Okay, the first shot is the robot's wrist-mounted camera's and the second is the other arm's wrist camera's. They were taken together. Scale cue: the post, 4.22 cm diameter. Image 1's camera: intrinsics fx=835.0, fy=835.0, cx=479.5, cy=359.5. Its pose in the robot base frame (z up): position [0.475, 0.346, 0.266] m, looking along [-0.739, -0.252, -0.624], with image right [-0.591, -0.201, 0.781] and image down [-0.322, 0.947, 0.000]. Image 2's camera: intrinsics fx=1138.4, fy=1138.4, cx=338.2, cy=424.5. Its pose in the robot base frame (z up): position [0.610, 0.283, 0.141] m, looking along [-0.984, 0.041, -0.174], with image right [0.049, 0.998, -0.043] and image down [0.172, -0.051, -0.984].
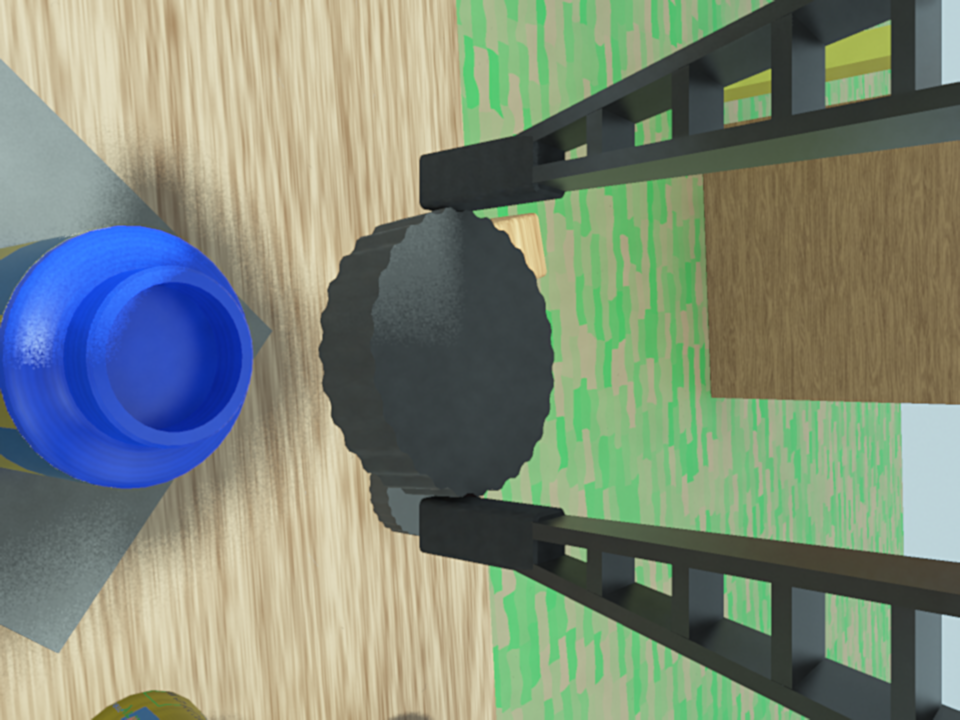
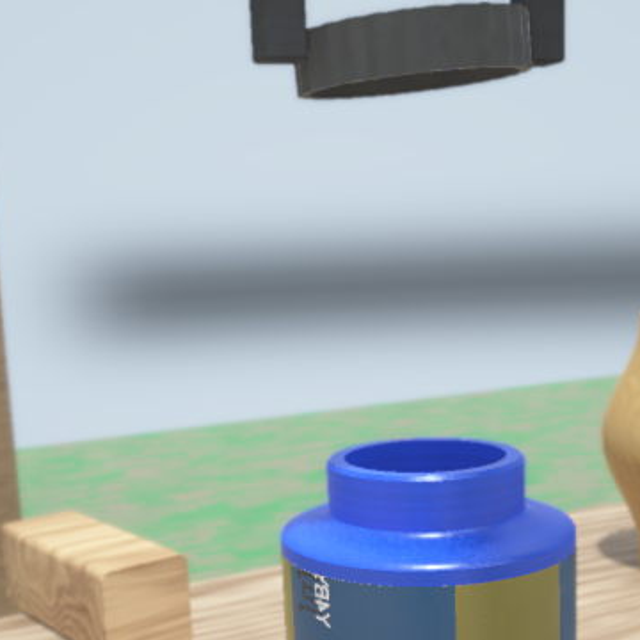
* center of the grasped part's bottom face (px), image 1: [424, 356]
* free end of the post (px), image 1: [178, 357]
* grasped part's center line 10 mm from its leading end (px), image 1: [469, 352]
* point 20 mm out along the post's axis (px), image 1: [230, 356]
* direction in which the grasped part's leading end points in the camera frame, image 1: [-0.78, 0.07, 0.62]
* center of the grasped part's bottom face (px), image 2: [413, 84]
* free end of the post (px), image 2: [424, 455]
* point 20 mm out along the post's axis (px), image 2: [421, 361]
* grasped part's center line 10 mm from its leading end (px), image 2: [408, 32]
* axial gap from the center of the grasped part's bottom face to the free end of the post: 76 mm
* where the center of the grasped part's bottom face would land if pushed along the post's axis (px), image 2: [424, 455]
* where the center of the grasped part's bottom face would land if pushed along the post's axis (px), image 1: [178, 357]
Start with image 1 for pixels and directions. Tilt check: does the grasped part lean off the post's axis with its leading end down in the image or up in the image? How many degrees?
down, 4°
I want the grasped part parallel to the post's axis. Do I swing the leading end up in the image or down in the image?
up
